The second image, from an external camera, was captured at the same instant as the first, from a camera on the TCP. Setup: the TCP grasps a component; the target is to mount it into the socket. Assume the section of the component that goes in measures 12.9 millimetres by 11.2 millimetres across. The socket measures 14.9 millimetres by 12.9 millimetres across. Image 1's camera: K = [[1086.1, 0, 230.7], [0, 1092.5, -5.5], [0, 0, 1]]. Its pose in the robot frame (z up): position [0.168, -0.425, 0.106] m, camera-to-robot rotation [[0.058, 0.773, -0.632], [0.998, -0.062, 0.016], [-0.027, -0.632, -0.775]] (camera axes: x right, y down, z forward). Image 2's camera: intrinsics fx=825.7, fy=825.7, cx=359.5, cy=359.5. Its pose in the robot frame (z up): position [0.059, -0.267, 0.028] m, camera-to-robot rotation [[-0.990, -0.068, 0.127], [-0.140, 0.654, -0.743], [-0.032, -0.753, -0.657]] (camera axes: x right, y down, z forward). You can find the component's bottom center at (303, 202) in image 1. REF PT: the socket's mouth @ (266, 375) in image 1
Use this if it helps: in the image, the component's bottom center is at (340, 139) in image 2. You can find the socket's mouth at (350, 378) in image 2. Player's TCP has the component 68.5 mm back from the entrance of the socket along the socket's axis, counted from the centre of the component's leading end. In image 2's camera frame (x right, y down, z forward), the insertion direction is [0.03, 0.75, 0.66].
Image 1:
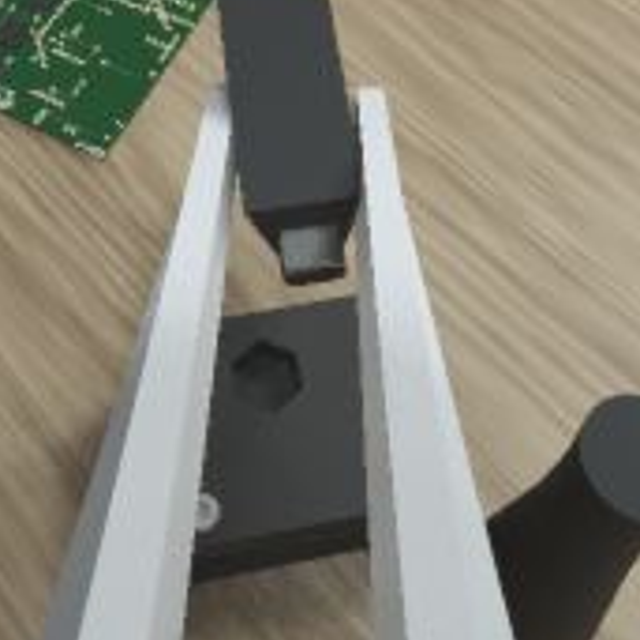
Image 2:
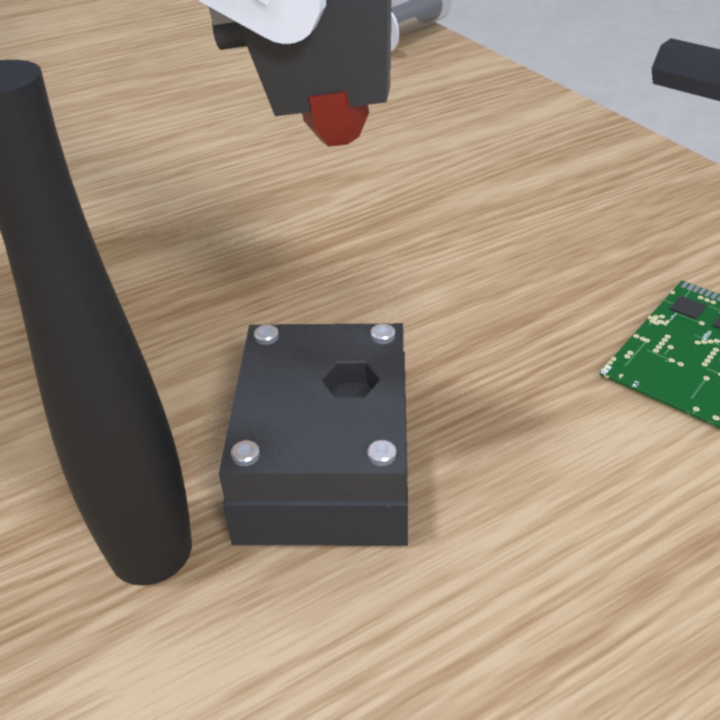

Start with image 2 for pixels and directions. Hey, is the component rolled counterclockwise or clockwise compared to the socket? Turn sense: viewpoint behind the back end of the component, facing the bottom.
clockwise
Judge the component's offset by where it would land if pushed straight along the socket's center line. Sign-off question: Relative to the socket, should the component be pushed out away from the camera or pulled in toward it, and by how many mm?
Out away from the camera, 6.2 mm
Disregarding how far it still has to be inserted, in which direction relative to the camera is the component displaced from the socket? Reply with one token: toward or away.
toward
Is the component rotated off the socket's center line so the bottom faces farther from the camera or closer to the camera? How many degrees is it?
closer, 7°
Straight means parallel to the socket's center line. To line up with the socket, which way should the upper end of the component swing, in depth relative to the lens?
Toward the lens
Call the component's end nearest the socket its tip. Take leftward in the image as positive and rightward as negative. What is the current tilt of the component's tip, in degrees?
-7°
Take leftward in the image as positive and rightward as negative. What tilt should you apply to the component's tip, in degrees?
7°
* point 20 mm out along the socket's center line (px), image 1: (266, 337)
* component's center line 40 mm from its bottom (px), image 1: (286, 90)
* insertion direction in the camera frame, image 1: [0.03, 0.63, 0.77]
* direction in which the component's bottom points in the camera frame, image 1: [0.11, 0.51, 0.85]
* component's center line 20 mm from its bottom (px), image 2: (321, 33)
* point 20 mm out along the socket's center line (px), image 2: (347, 316)
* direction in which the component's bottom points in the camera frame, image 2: [0.16, 0.81, 0.56]
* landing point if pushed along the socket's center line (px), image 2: (353, 395)
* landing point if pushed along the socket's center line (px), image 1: (294, 365)
